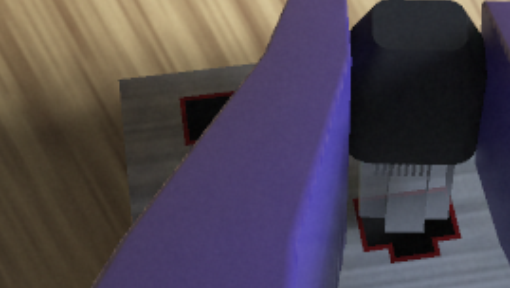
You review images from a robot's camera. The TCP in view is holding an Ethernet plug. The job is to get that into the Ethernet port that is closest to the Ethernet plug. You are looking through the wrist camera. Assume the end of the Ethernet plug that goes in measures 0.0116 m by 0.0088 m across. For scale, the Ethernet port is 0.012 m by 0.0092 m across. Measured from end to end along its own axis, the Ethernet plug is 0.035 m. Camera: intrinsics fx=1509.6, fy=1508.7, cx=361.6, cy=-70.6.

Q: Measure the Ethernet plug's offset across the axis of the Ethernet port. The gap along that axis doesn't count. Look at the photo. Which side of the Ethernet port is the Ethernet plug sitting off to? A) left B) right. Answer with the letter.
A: A

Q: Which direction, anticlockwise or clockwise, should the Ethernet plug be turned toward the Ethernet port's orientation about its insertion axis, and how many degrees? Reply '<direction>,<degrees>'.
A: anticlockwise,10

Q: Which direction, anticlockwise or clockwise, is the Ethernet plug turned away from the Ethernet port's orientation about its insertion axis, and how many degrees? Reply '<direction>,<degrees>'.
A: clockwise,10

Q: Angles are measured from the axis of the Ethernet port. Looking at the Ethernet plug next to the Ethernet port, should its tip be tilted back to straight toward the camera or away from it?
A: Its tip should be tilted back away from the camera.

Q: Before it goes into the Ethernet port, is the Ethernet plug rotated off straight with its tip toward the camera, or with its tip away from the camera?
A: It's rotated with its tip toward the camera.

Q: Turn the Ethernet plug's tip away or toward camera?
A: away
